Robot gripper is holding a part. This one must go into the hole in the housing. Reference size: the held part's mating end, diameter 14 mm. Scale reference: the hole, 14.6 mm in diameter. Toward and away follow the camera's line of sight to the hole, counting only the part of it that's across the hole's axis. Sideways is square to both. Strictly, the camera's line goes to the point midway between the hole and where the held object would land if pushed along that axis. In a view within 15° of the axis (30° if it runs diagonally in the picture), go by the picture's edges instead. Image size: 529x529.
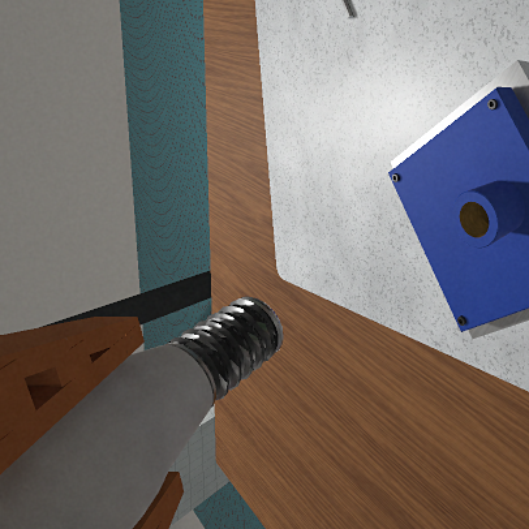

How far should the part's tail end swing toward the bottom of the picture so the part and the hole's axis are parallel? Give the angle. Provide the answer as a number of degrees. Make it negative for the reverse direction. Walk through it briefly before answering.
Leading end at (258, 324)
30 mm back along its center line: (42, 481)
If it were straight, that would be at (15, 441)
The difference has a component of 48.3 px toward the bottom of the picture
At about 7.81 px/mm, that's 48.3 / 7.81 = 6.2 mm
Its tail end leans asin(6.2 / 30) = 12° that way, so its leading end points toward the top of the picture
Final answer: -12

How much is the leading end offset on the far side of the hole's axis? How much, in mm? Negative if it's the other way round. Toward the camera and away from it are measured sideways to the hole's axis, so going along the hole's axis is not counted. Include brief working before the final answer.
Leading end at (258, 324), hole at (473, 219)
Gap along the axis ≈ 79.0 mm
Pushed straight in, it lands at (483, 216)
Its miss has a component of 10.4 px nearer to the camera
Scale that way ≈ 1.97 px/mm
Offset = 10.4 / 1.97 = 5.3 mm
Final answer: -5.3

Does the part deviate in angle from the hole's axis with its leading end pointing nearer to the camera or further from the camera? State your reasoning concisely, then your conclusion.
If it were straight, the part would be seen about 70° from end-on
It's seen about 61° from end-on
Its tail end leans 70 - 61 = 9° nearer to the camera, so its leading end points further from the camera
Final answer: Further
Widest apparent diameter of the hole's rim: 37 px
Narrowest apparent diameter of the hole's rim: 28 px
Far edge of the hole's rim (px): (461, 225)
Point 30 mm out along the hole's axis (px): (417, 246)
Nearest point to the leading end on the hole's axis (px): (247, 327)
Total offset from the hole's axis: 5.3 mm
